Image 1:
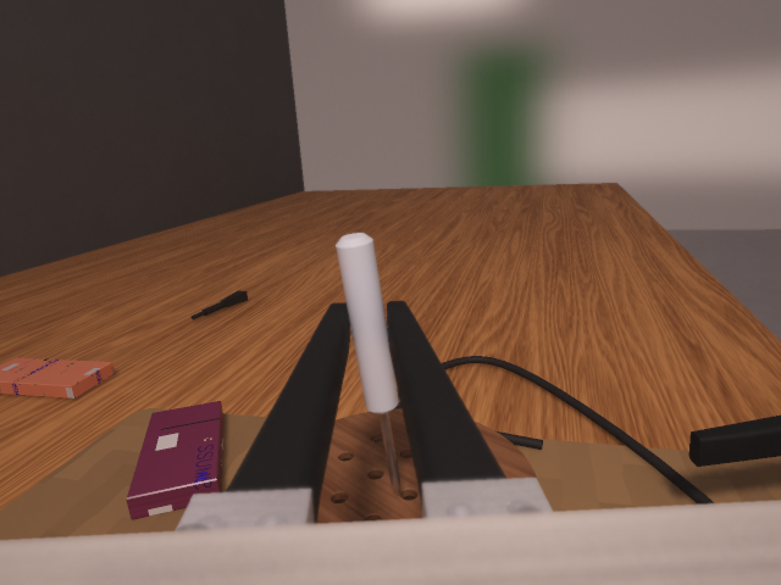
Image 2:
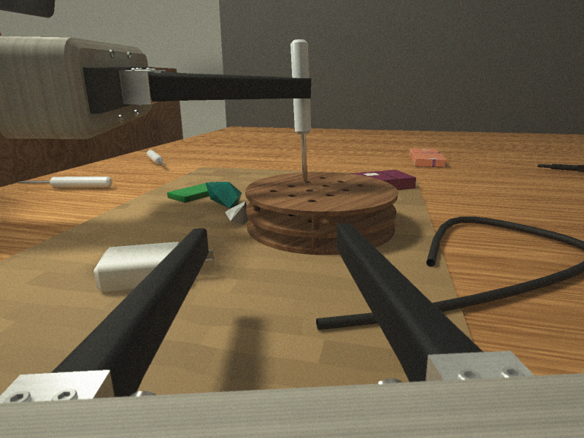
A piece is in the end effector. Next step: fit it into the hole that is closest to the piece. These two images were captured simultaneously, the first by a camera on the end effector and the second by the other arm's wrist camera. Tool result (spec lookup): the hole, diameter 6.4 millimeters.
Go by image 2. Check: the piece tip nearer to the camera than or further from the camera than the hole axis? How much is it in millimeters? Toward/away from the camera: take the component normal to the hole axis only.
4 mm further

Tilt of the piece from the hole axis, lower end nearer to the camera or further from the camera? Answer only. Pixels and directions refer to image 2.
Nearer

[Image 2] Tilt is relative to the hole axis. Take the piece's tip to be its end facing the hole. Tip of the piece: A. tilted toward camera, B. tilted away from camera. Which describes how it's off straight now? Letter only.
A

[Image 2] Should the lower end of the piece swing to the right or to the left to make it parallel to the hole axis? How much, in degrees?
3° left

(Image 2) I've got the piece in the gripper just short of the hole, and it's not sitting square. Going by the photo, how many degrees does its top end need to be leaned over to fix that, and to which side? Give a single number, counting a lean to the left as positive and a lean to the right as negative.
-3°
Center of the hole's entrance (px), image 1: (409, 493)
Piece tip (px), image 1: (397, 493)
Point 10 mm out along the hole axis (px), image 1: (407, 471)
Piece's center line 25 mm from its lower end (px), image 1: (388, 437)
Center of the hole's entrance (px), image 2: (310, 190)
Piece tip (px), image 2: (305, 185)
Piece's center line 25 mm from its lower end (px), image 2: (303, 151)
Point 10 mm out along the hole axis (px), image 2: (310, 177)
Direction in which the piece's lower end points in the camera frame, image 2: [0.05, 0.97, 0.25]
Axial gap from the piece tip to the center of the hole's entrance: 3 mm
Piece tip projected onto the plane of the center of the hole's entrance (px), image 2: (305, 189)
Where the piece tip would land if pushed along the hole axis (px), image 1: (398, 500)
